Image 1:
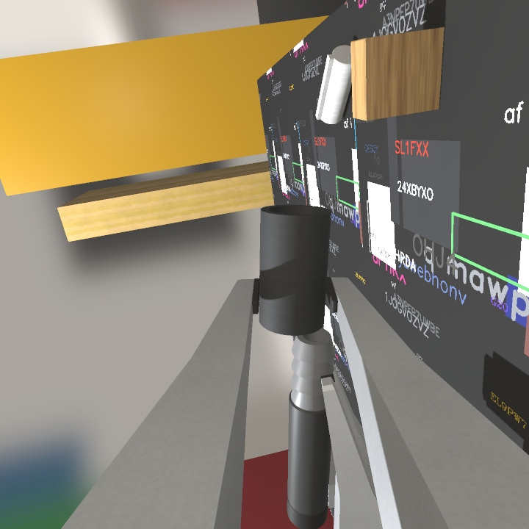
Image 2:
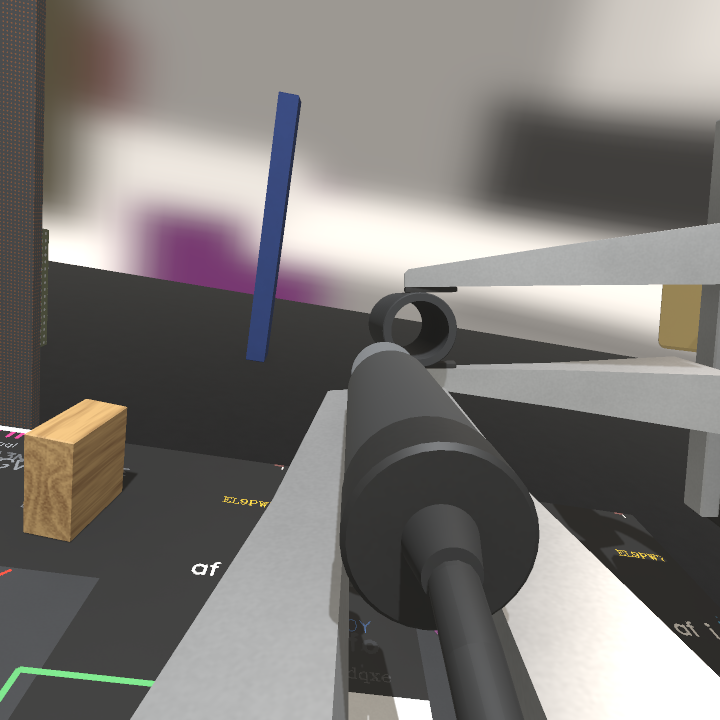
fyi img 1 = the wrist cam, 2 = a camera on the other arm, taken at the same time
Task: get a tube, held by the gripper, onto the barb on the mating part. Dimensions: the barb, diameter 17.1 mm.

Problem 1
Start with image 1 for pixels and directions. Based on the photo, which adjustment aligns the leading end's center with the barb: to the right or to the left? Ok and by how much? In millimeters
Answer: 8.4 mm right

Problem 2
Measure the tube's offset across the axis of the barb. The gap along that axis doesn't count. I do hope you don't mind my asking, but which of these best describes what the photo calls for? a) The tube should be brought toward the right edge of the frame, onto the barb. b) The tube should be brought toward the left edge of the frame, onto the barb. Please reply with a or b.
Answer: a

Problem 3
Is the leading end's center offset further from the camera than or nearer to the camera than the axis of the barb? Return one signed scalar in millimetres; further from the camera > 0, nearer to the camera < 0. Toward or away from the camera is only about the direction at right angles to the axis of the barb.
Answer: -12.9

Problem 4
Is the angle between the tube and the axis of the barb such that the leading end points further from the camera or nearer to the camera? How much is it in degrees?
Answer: 5 deg nearer

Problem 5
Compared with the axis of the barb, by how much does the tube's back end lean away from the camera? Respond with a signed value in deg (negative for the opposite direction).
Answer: +5
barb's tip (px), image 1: (313,335)
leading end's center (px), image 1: (291,320)
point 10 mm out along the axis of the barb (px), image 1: (314,312)
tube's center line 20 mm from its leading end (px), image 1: (293,266)
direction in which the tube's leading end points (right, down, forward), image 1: [-0.02, 0.96, 0.28]
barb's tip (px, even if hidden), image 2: (382,369)
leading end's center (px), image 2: (420,330)
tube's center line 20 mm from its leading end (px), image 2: (408,326)
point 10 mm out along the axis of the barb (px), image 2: (380,364)
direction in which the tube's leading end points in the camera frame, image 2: [0.09, 0.11, -0.99]
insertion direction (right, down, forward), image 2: [0.01, 0.14, -0.99]
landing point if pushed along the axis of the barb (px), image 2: (426,334)
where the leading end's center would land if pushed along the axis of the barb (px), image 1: (290,353)
